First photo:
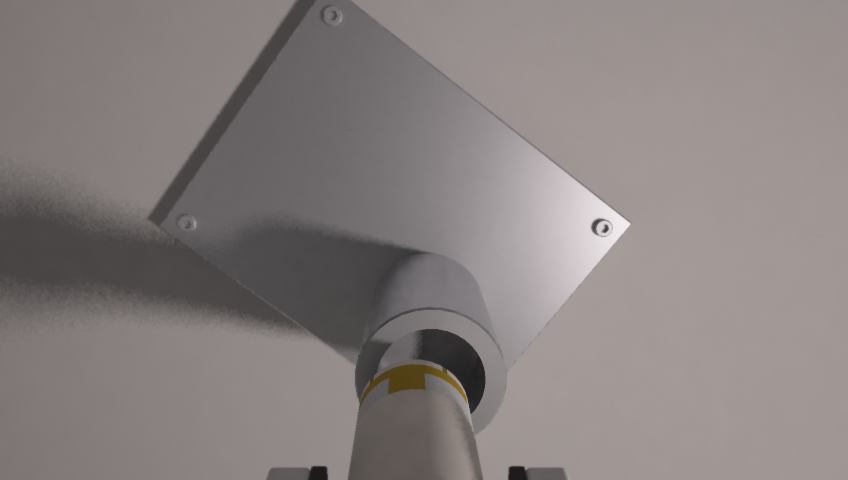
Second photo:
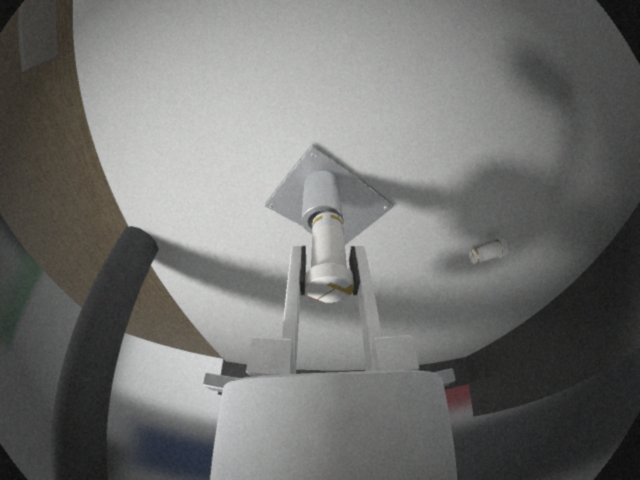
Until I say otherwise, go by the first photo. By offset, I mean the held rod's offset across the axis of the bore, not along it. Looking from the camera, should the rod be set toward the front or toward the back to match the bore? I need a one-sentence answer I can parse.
It should be set toward the front.

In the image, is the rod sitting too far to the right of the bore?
No

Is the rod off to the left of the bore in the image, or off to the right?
It's off to the left.
